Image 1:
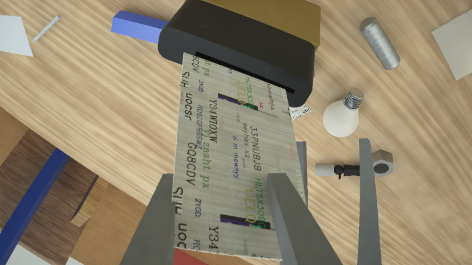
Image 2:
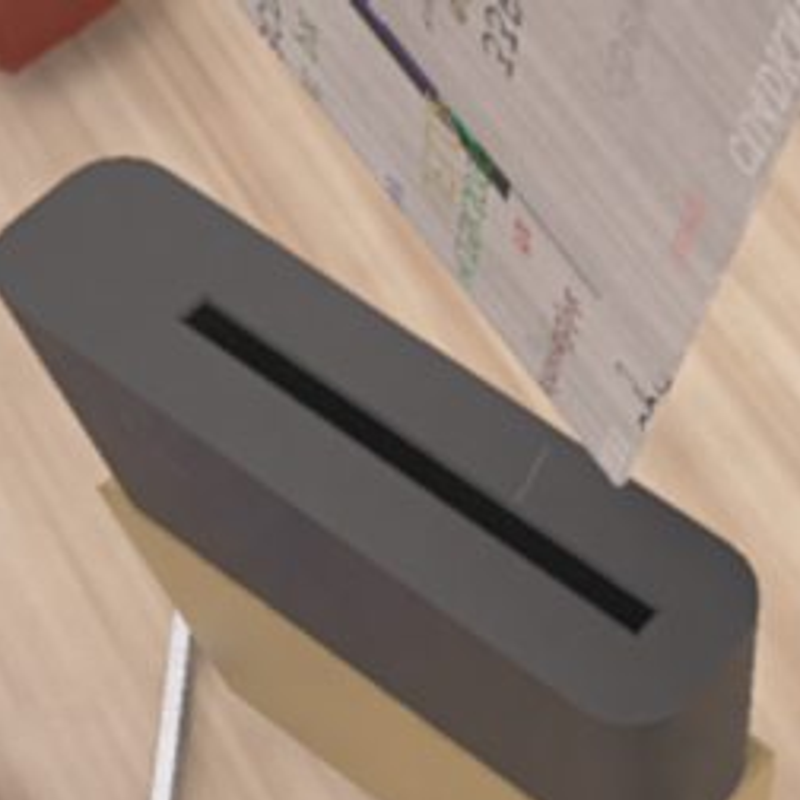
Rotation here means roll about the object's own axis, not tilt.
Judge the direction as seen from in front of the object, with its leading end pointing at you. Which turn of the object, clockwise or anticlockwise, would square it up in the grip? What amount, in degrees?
clockwise, 25 degrees
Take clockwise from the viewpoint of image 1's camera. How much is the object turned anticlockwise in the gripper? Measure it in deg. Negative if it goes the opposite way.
-25
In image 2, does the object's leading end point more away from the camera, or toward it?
away
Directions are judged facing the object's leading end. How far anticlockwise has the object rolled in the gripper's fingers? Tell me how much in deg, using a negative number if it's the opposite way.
25
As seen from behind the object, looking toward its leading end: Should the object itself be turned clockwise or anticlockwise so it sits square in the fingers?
anticlockwise
